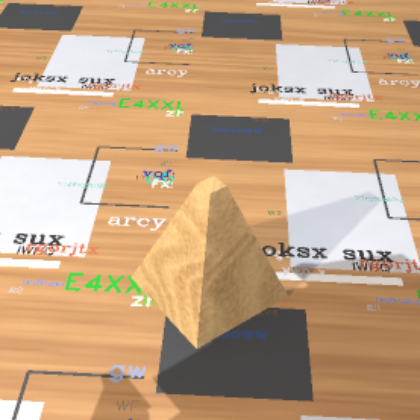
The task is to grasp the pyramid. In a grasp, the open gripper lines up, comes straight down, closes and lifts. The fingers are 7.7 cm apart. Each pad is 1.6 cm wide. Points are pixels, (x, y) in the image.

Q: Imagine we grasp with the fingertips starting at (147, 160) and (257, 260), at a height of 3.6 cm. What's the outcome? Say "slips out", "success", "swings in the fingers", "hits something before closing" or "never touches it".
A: success
